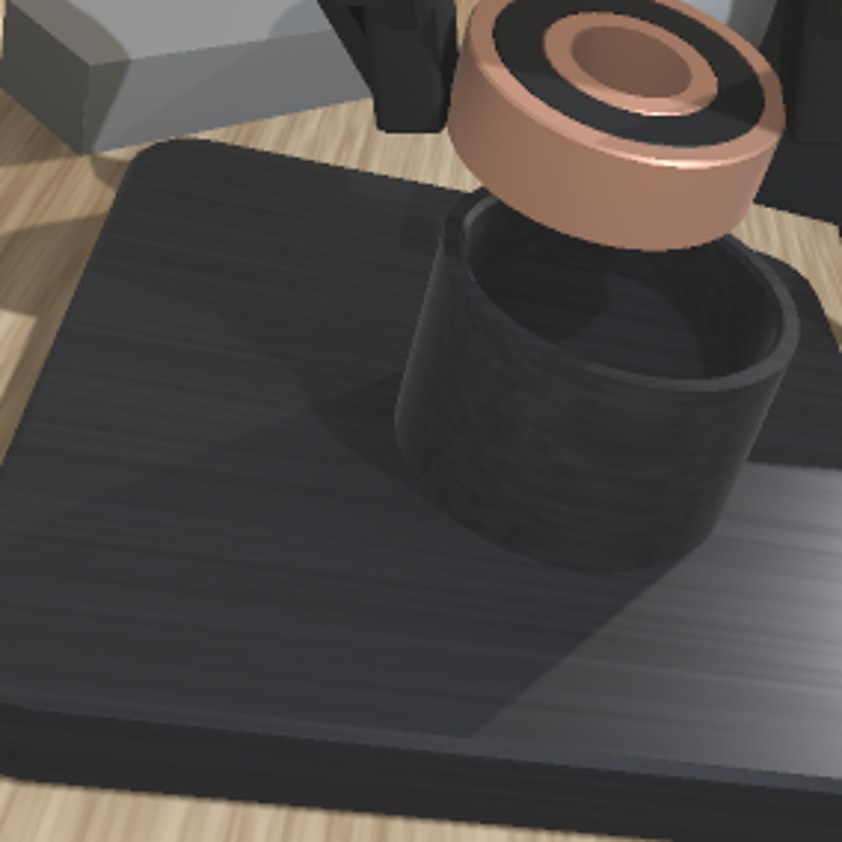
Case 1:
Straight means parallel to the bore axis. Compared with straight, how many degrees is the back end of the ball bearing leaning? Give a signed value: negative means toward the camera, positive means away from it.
-8°

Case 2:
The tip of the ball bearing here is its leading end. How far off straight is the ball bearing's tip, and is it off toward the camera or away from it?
8°, away from the camera

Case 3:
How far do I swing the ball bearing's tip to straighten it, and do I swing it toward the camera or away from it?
8°, toward the camera

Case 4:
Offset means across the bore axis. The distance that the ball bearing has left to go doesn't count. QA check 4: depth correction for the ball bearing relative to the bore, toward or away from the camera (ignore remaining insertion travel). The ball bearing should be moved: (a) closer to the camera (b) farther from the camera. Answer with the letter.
a

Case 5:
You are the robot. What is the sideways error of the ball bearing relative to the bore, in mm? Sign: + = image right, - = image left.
-6.0 mm

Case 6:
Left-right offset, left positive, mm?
6.0 mm

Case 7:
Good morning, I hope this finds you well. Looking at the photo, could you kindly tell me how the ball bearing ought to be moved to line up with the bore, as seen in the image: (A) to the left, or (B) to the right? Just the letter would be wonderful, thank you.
B
